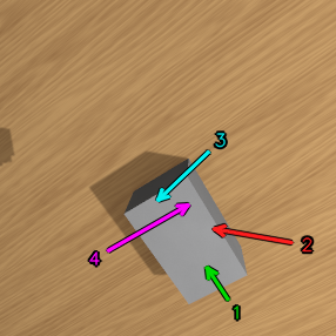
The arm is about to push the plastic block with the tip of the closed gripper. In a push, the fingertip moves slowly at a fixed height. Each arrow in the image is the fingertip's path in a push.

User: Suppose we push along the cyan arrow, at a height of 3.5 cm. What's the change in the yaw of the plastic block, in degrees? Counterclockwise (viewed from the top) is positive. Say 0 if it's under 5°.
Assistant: 27
